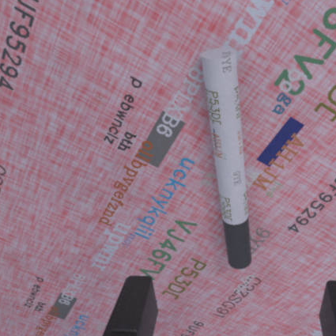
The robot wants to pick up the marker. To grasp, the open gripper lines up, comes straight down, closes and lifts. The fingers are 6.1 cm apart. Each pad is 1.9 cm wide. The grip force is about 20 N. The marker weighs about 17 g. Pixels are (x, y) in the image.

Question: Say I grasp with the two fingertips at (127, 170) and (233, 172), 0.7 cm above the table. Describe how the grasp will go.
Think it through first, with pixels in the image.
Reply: Way in: a finger hits the marker at (234, 195).
Answer: A finger hits the marker on the way in.
